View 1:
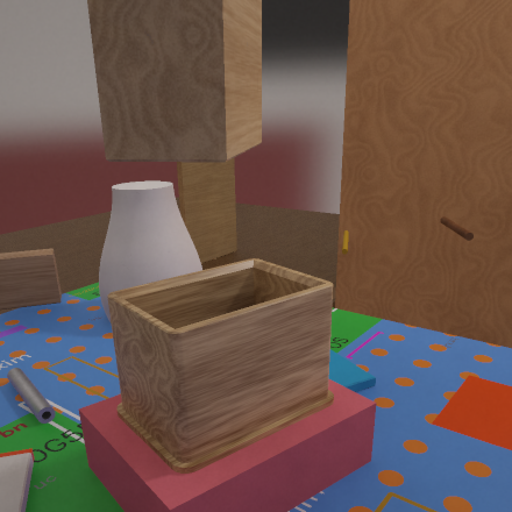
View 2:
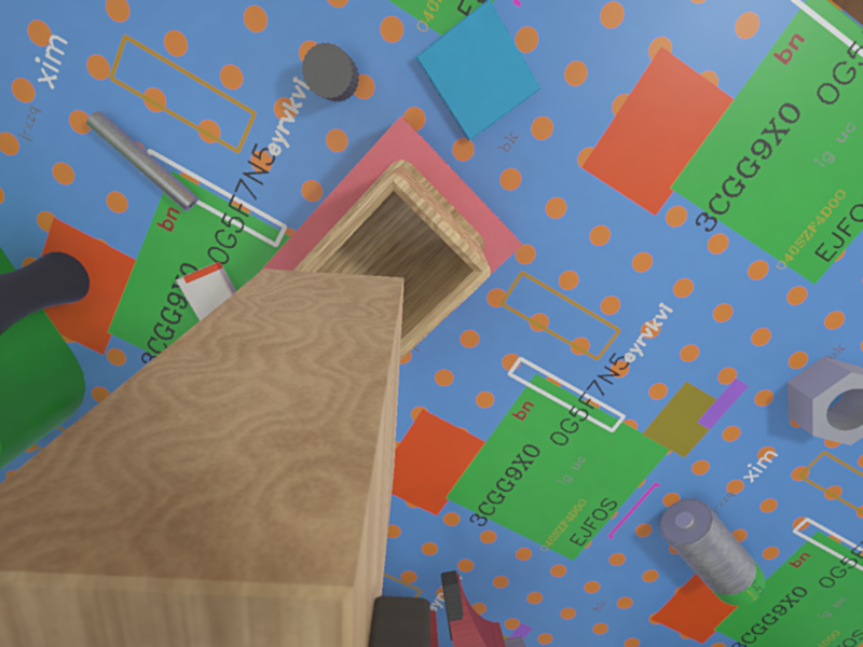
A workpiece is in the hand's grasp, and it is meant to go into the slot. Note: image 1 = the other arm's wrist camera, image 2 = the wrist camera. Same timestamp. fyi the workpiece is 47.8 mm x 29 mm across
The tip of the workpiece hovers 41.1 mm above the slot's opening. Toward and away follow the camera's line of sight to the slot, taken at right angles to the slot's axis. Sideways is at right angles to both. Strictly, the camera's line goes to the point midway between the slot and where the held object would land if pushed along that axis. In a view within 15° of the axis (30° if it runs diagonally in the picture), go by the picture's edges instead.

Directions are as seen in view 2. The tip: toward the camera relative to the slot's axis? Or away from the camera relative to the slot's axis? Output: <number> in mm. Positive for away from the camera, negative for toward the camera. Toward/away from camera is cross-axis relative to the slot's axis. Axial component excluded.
+8.3
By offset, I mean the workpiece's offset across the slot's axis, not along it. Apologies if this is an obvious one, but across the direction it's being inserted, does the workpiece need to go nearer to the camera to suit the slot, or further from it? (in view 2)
nearer
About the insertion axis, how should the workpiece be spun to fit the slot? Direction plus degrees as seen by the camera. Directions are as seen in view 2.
CW 41°
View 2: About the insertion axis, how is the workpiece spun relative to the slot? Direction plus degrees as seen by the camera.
CCW 41°
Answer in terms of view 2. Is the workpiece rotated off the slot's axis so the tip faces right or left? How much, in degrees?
left, 1°
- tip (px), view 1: (194, 151)
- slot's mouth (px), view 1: (221, 288)
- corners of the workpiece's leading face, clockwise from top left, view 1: (109, 161), (172, 144), (259, 144), (224, 162)
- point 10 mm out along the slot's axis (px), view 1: (220, 257)
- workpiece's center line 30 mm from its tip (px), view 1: (187, 23)
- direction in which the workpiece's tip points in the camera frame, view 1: [0.02, 0.91, 0.41]
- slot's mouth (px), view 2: (373, 293)
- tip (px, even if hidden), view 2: (334, 375)
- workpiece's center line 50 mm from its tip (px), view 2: (270, 540)
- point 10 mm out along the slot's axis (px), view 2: (369, 304)
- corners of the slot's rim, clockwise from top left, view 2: (393, 190), (474, 272), (356, 384), (275, 315)
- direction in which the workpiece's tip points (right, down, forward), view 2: [-0.01, -0.35, 0.94]
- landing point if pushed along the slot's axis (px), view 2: (359, 316)
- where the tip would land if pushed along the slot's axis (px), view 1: (202, 295)
